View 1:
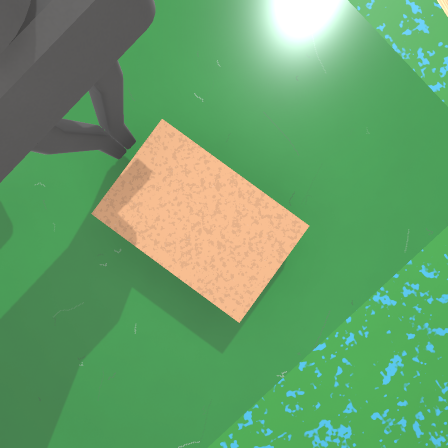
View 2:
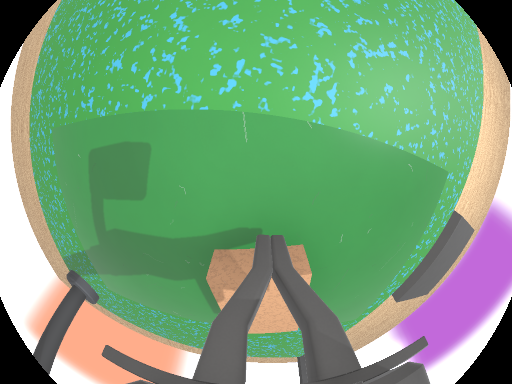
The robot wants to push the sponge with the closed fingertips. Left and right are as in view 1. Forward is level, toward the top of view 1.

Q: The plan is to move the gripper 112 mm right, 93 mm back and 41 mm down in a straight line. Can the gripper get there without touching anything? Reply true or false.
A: false
